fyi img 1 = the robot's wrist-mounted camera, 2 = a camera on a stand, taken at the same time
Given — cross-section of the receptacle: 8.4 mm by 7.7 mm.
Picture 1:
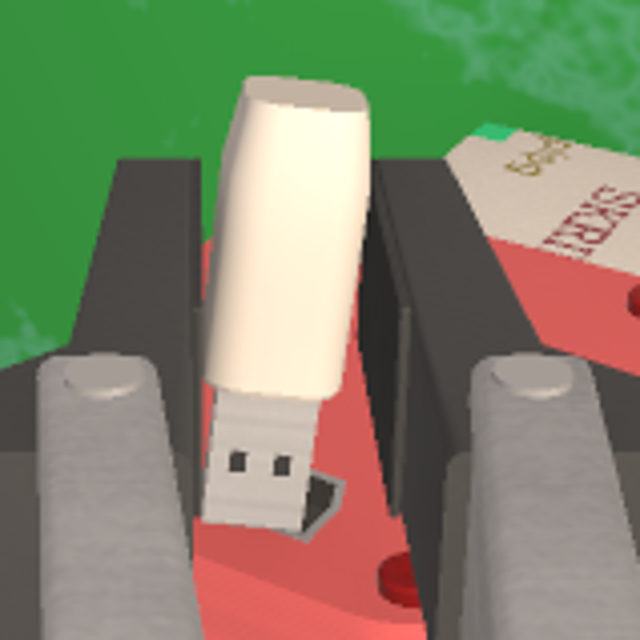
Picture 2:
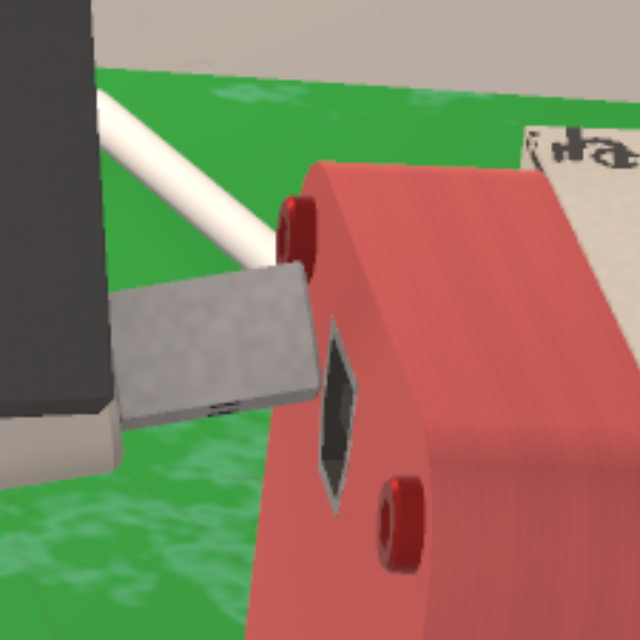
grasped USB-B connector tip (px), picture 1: [249, 508]
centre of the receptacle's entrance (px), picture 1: [282, 495]
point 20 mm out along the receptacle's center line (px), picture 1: [284, 289]
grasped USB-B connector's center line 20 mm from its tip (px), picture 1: [280, 278]
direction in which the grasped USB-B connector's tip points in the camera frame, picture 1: [-0.11, 0.94, 0.32]
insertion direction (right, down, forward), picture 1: [0.02, 0.87, 0.49]
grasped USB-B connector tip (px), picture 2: [310, 332]
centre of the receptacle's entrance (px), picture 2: [336, 421]
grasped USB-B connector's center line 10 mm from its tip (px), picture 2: [140, 359]
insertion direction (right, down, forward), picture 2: [1.00, 0.04, 0.00]
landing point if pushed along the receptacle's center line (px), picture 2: [346, 333]
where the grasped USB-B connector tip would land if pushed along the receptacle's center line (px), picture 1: [249, 530]

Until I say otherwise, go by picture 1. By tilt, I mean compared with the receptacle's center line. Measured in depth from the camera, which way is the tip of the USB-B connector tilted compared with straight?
Toward the camera

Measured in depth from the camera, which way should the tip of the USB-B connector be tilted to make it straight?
Away from the camera

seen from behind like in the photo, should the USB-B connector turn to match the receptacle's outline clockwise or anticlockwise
clockwise

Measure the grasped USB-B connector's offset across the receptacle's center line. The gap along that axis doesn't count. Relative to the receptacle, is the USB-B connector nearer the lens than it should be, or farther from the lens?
Nearer

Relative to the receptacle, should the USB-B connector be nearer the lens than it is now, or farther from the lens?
Farther

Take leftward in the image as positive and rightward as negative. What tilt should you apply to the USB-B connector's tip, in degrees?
-7°

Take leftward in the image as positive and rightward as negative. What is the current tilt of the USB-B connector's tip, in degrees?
7°

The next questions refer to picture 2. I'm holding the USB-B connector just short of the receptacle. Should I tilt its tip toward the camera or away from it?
Away from the camera.
